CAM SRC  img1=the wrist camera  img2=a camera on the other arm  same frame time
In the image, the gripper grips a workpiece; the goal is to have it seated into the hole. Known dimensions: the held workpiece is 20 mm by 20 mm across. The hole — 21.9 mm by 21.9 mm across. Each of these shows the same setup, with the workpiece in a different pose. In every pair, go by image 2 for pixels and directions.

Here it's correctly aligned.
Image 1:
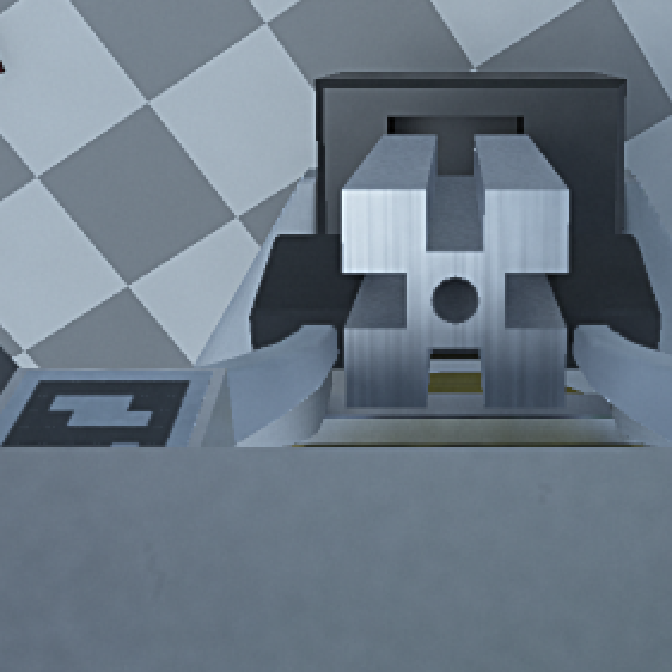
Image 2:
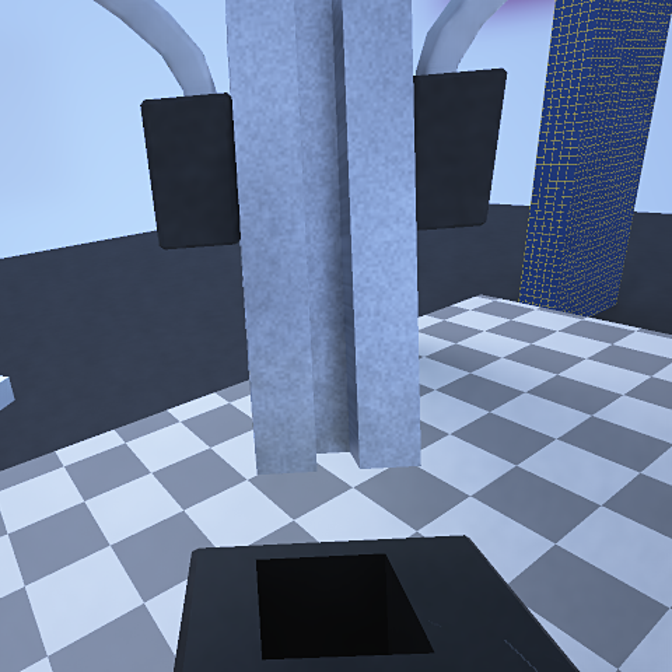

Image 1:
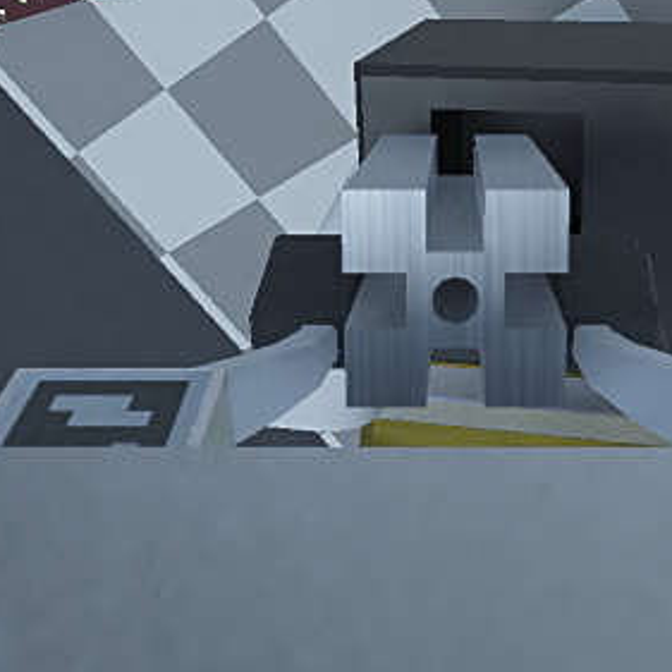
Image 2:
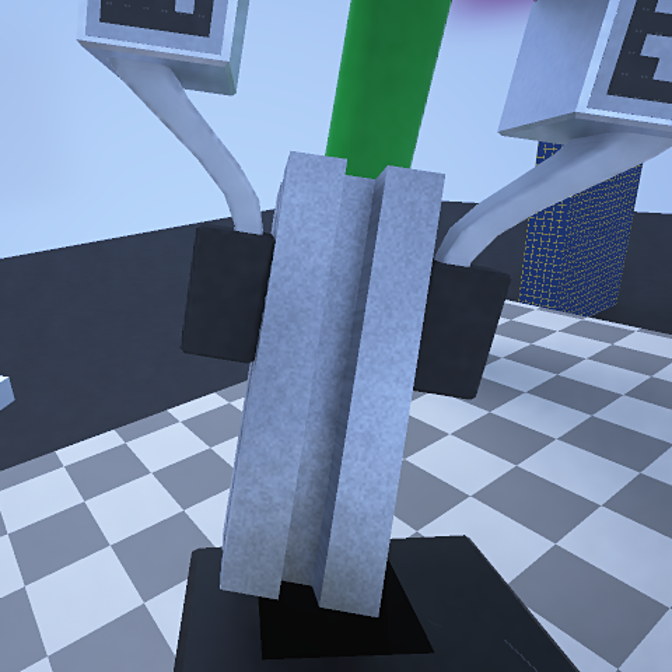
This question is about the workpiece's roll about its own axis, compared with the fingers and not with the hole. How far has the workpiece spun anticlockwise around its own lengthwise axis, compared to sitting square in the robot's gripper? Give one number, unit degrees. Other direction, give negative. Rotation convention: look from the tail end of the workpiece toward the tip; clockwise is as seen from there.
0

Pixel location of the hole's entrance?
(332, 599)

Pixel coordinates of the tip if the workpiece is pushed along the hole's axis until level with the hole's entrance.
(292, 607)

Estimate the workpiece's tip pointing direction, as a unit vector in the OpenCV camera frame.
[-0.16, 0.99, -0.03]

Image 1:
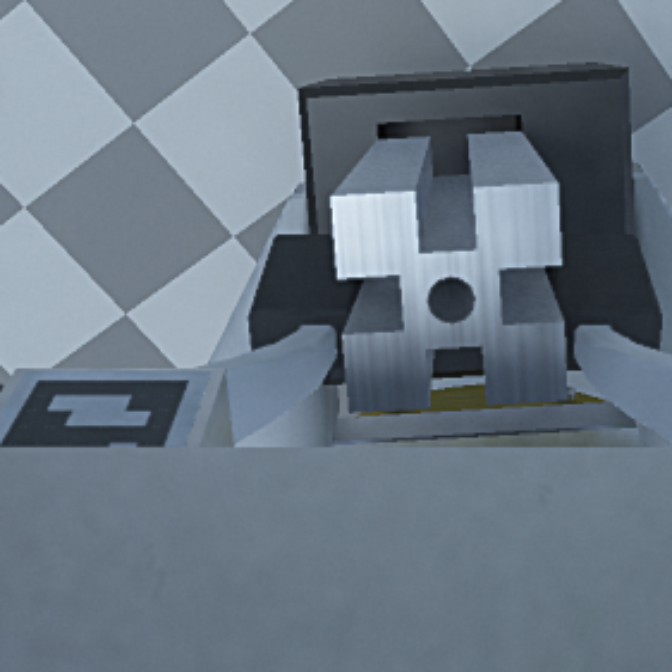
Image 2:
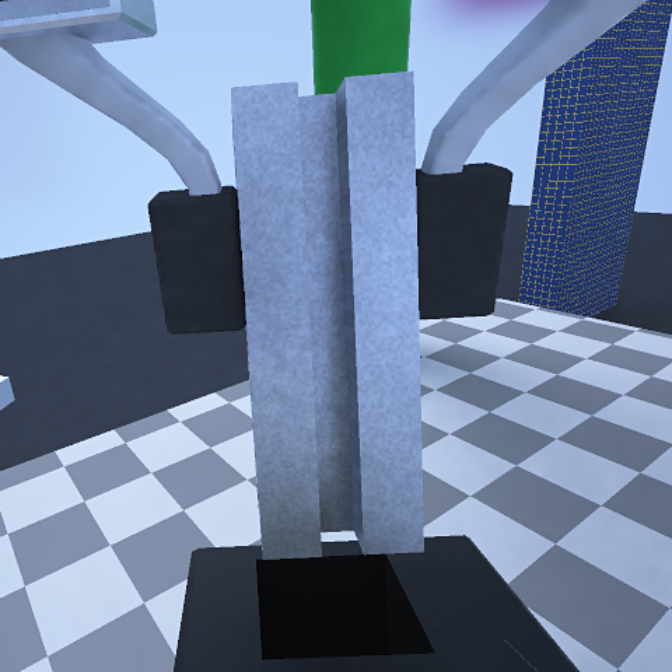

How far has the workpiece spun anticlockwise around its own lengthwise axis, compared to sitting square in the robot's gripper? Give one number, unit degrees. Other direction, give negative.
4

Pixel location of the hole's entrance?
(332, 599)

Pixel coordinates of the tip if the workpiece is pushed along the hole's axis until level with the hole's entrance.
(332, 601)

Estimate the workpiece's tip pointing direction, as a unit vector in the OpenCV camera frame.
[0.07, 0.99, 0.14]

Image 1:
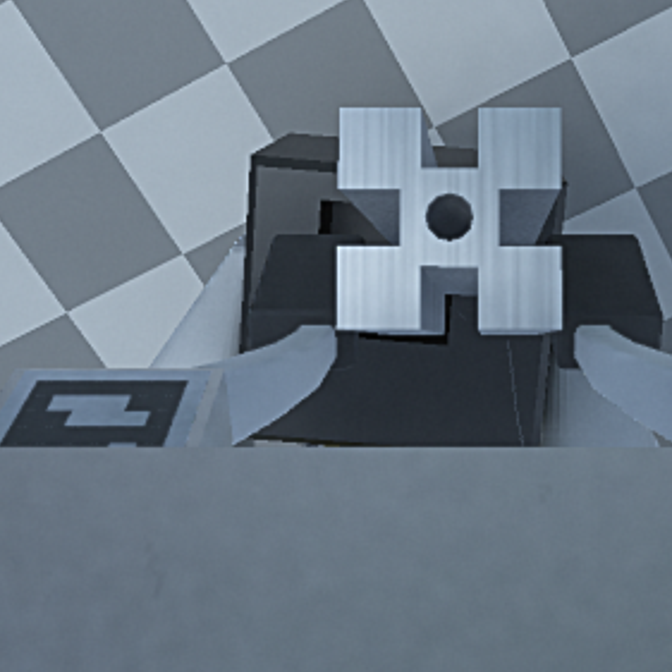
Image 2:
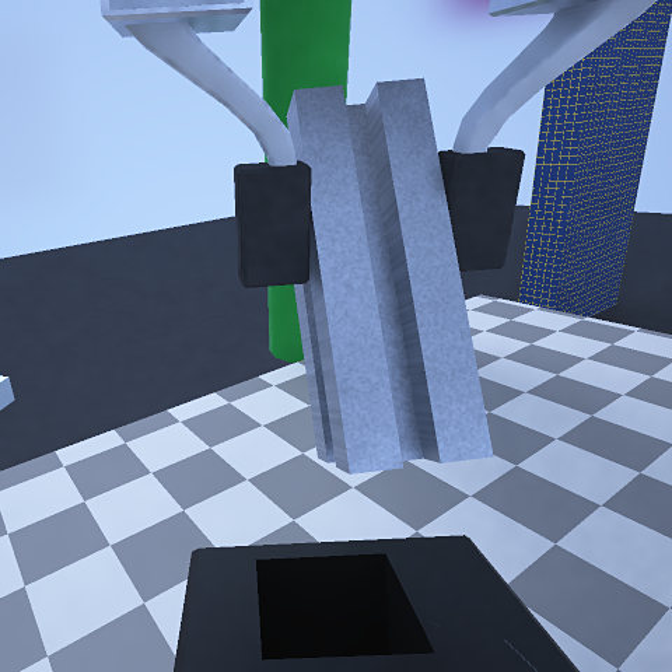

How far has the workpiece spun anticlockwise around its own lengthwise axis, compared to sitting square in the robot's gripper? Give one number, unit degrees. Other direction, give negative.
0

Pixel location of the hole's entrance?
(332, 599)

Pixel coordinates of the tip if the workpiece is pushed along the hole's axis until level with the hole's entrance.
(398, 569)

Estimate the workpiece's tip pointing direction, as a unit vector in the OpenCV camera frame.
[0.11, 0.98, -0.14]

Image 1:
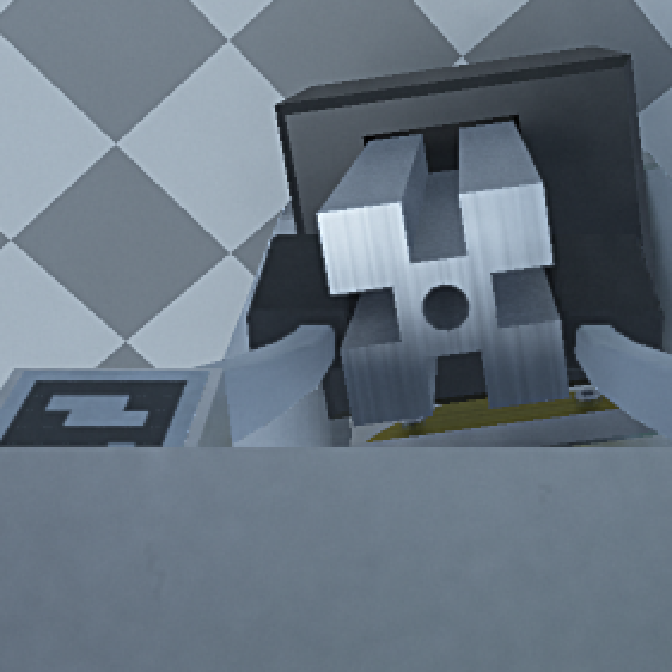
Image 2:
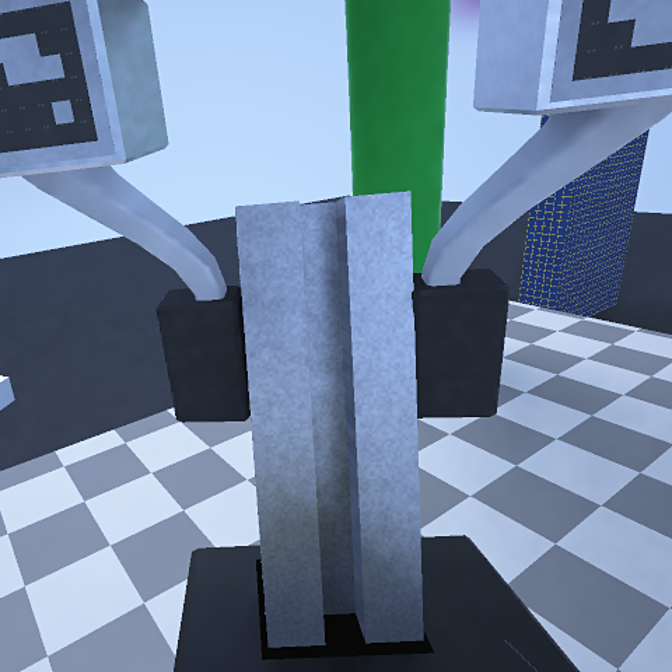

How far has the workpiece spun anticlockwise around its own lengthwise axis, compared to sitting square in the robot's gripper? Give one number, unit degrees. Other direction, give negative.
8

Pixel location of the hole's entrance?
(332, 599)

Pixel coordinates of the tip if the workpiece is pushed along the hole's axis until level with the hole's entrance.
(331, 598)

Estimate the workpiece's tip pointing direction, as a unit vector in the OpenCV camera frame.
[0.08, 0.99, 0.14]
